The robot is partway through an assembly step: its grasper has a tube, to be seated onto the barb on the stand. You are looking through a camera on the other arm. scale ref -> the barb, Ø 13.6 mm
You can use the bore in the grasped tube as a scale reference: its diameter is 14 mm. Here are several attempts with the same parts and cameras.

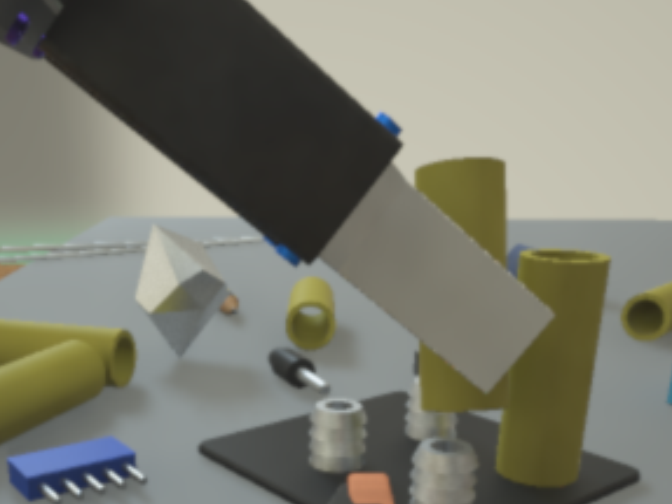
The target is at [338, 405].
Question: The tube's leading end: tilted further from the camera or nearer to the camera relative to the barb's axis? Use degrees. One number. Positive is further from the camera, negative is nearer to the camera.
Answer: -15

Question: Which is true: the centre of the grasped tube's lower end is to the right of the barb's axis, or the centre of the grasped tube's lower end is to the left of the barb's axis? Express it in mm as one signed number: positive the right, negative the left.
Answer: 27.8

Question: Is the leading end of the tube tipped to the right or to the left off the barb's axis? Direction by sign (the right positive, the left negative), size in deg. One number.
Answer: 5

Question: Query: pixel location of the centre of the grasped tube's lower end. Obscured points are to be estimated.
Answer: [464, 408]

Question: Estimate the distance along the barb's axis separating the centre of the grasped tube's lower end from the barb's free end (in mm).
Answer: 5.1 mm

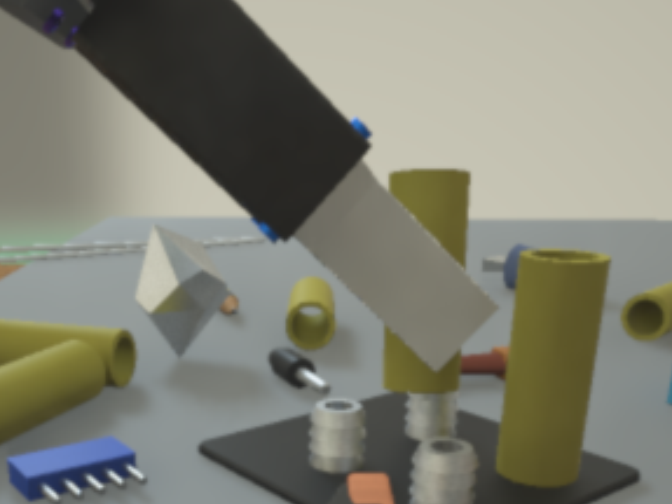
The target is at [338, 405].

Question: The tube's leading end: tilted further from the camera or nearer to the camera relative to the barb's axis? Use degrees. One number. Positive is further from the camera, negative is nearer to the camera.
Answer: -10

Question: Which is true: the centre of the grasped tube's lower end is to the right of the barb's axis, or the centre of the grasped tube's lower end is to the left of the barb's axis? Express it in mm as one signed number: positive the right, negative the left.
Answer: 19.1

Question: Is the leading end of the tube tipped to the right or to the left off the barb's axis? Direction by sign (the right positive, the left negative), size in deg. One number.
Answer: 1

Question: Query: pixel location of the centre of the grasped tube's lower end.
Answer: [420, 388]

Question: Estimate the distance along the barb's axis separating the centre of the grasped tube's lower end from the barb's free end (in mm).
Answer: 1.7 mm

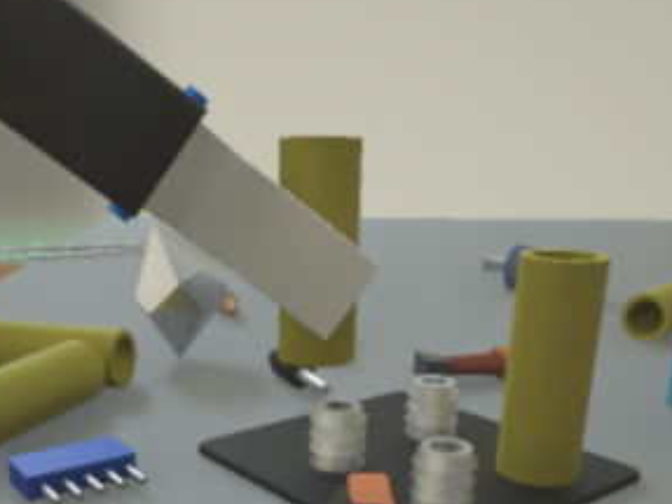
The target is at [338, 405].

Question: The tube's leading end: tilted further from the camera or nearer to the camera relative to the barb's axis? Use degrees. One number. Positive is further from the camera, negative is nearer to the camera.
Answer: -2

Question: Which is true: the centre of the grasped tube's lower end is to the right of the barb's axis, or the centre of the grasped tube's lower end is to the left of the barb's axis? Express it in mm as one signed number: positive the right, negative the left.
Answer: -5.6

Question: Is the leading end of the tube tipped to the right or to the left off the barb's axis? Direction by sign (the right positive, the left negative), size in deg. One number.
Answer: 0

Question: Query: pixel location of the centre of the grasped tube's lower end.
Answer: [316, 358]

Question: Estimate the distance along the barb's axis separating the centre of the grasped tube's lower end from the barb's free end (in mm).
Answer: 8.8 mm
